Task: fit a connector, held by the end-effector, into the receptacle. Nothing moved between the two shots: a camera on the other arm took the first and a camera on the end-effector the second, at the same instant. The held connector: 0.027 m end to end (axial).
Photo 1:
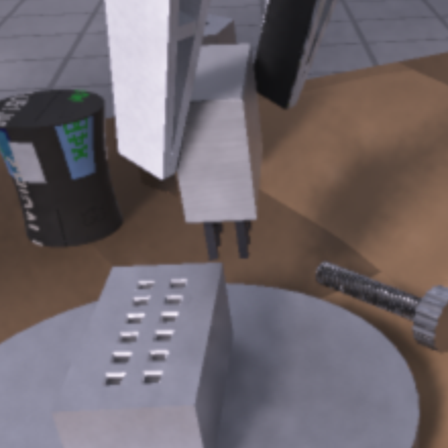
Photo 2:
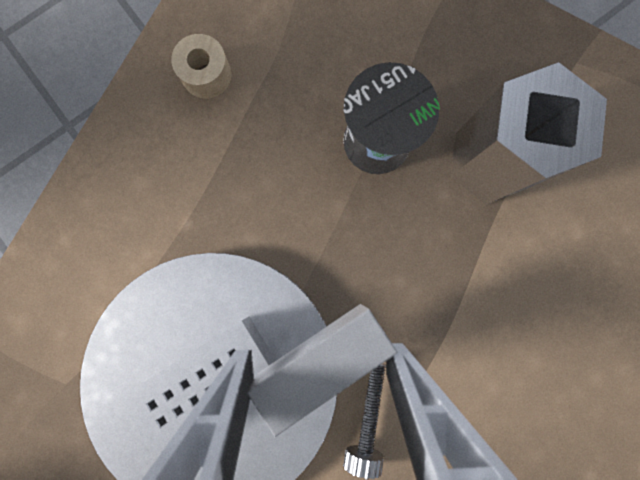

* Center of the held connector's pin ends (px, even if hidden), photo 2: (321, 351)
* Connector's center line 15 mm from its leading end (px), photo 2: (322, 361)
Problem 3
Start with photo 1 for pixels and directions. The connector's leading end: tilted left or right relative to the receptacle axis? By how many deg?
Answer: 0 degrees
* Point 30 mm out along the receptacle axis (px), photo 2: (157, 424)
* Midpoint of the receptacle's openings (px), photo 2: (197, 387)
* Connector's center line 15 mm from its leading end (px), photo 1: (222, 143)
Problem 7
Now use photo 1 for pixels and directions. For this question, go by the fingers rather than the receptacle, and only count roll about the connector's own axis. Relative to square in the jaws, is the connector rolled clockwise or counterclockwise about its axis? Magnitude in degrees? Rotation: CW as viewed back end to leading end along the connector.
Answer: 31 degrees counterclockwise
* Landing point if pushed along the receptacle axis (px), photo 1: (233, 224)
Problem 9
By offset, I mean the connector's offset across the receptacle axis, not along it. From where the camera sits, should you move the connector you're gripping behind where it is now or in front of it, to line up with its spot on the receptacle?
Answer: In front
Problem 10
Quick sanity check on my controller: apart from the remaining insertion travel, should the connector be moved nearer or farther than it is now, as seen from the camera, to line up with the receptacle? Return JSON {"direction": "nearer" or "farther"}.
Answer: {"direction": "nearer"}
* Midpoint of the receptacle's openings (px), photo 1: (148, 327)
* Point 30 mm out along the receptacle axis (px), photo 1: (102, 125)
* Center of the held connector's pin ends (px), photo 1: (233, 224)
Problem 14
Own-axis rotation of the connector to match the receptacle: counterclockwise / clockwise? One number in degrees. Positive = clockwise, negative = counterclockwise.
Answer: +1
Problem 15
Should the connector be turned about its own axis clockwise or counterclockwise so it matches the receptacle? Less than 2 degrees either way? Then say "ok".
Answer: ok
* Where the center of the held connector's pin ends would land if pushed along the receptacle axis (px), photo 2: (321, 351)
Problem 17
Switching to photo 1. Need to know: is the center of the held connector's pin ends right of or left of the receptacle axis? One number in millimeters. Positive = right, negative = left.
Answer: +16.3
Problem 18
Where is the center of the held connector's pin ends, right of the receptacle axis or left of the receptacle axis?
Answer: Right
